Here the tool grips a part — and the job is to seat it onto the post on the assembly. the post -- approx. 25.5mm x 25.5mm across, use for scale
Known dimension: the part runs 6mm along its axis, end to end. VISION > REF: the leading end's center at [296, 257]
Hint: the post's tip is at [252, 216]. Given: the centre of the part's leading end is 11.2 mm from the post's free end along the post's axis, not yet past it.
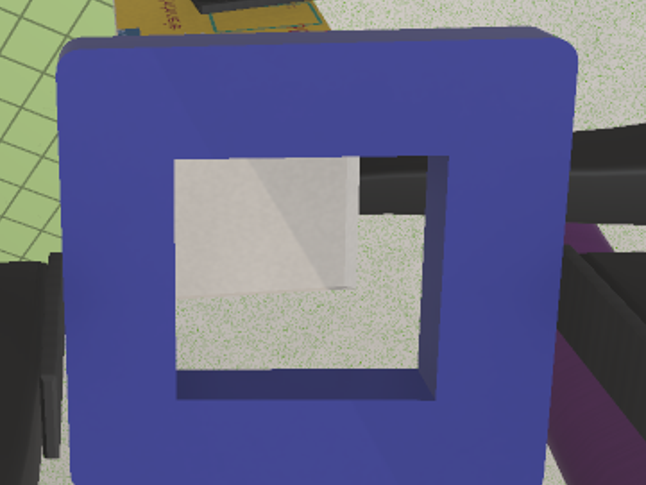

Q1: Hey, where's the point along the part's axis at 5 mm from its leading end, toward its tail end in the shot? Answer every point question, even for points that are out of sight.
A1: [305, 277]
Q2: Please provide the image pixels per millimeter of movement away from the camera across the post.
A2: 7.3
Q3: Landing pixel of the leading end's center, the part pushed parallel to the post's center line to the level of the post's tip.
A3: [276, 200]
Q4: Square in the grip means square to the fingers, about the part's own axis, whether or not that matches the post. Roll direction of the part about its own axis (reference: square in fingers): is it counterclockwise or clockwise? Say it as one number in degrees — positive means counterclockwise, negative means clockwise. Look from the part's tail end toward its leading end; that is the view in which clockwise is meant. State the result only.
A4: 0
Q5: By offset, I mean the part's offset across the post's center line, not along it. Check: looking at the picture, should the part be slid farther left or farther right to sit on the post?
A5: Farther left
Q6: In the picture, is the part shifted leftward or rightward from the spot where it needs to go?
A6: It's shifted rightward.
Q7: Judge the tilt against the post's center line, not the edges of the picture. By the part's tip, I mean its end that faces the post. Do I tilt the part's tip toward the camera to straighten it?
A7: Yes.
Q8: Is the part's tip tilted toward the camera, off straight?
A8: No.
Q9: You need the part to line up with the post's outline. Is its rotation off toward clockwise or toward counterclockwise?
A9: It's off toward clockwise.
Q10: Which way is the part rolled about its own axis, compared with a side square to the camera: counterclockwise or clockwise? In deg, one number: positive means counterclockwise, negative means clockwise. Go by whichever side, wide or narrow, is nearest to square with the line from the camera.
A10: -23
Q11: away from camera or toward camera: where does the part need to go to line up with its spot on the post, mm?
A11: away from camera, 1.1 mm
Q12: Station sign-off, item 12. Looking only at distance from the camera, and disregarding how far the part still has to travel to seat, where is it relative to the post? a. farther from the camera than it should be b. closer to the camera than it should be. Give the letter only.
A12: b
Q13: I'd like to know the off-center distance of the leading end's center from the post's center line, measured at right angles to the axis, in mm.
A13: 3.4 mm
